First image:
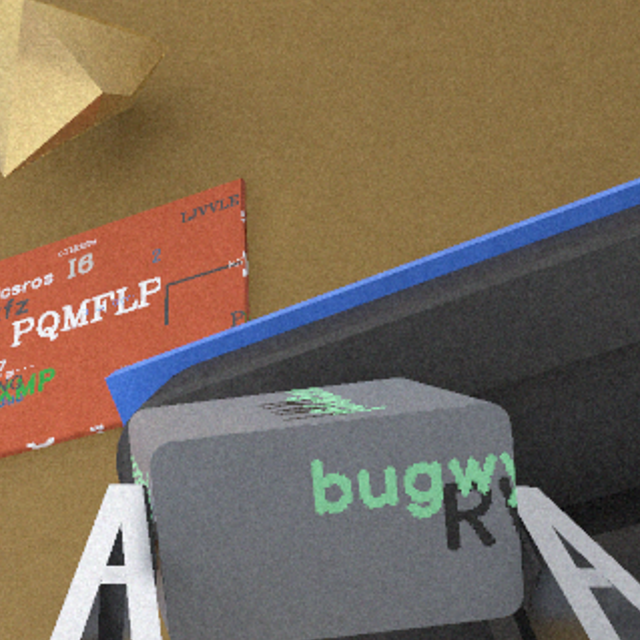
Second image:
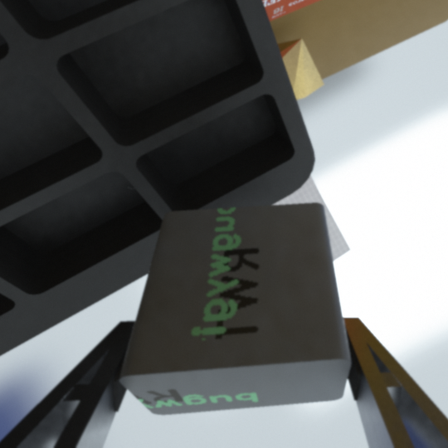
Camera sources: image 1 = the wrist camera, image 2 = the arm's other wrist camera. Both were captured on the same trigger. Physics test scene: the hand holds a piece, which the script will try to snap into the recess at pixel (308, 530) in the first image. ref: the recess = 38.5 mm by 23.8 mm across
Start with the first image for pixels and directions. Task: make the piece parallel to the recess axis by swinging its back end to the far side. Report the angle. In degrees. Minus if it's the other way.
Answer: 15.1

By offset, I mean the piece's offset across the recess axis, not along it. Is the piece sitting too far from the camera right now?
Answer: No

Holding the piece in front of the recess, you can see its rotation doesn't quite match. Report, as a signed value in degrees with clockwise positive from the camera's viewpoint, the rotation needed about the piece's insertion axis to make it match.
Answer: -15.3 degrees

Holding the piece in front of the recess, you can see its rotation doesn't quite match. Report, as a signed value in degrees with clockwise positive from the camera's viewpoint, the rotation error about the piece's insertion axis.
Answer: +15.3 degrees

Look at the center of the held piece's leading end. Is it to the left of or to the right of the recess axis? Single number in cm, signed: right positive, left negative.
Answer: -0.6

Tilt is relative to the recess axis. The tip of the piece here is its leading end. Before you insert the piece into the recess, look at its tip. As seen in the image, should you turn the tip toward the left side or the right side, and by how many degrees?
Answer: The right side, 14.4 degrees

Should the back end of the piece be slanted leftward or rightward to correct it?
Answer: It should be slanted leftward.

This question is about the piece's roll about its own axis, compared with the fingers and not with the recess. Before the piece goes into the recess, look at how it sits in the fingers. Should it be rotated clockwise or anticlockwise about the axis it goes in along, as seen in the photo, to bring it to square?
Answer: It should be rotated clockwise.

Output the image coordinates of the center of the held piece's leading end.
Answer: [279, 480]

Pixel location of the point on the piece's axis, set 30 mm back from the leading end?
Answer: [331, 524]

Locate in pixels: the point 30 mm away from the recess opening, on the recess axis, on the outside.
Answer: [276, 609]

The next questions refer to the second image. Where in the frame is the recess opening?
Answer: [223, 158]

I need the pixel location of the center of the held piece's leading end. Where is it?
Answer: [249, 236]

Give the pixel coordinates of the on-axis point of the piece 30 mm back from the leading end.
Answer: [243, 370]

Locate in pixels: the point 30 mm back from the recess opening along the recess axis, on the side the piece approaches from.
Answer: [258, 235]

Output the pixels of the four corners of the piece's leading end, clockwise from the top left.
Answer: [161, 211], [325, 201], [321, 256], [183, 266]

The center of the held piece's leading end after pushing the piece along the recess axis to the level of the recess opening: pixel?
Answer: [230, 193]

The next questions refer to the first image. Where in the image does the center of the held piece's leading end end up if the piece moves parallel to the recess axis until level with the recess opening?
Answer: [298, 444]

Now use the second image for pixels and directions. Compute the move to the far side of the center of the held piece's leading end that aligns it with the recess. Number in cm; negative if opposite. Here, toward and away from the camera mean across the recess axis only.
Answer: -1.3

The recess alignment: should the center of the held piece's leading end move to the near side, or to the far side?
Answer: Near side
